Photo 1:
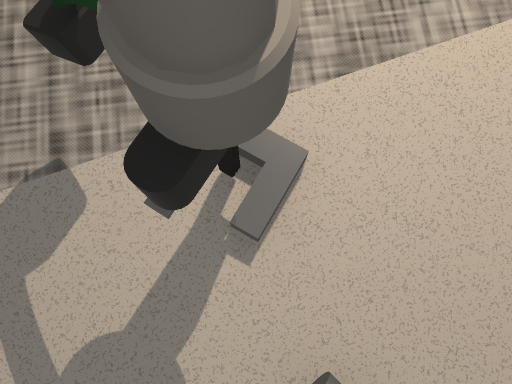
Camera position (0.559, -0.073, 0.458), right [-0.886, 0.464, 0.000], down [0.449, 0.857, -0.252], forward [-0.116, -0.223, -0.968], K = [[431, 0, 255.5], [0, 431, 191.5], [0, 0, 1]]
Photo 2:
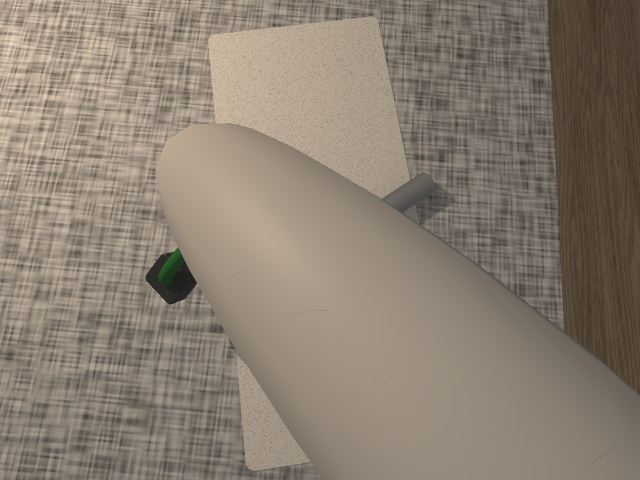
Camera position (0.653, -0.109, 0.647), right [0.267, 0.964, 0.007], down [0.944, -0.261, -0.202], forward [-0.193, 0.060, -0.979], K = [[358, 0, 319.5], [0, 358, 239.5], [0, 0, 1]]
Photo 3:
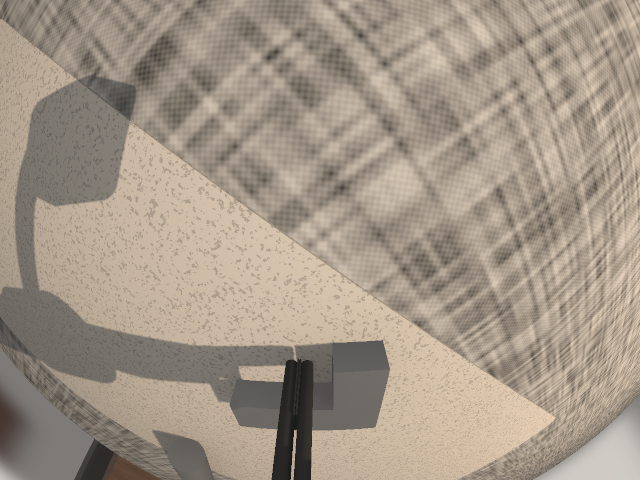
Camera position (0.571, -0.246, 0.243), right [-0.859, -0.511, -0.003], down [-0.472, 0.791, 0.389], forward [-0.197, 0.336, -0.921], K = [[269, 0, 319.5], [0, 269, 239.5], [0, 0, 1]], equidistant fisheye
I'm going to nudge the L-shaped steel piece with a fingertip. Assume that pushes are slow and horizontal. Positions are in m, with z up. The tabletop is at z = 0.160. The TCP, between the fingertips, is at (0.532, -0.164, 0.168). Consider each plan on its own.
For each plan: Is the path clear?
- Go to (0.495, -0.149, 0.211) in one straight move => Yes.
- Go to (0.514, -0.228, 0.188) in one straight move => No.
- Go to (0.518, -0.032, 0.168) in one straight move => No.
